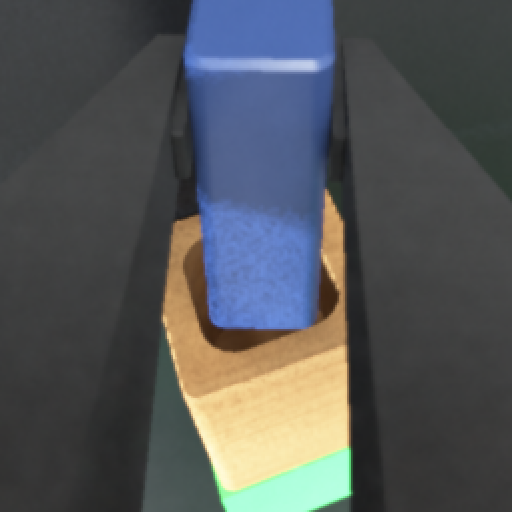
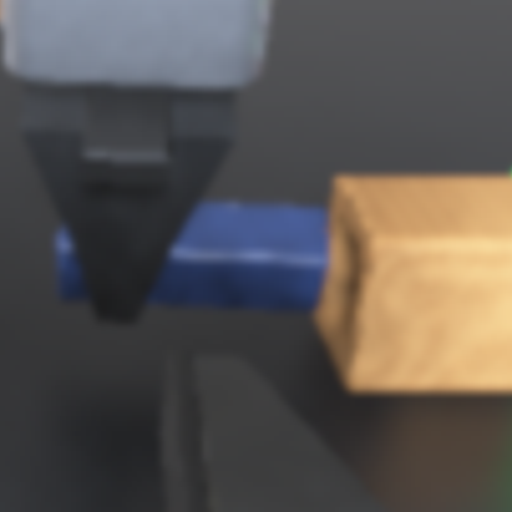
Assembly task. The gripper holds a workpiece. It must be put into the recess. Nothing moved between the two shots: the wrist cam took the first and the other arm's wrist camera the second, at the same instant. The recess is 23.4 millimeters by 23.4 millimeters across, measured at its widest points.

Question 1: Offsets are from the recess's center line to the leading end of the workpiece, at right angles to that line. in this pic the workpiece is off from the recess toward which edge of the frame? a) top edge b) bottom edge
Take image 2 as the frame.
a
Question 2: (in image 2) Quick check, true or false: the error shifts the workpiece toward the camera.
True
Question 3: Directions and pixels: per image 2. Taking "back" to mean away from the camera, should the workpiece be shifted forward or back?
back
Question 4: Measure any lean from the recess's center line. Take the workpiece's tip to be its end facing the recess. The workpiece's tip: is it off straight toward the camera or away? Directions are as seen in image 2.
Toward, by 6°.
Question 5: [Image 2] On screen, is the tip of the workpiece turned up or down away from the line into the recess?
down
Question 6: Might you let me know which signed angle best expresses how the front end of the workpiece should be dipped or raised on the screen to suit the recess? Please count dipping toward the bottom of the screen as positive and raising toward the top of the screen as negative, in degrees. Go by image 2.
-3°
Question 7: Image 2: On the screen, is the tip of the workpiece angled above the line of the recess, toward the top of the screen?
No
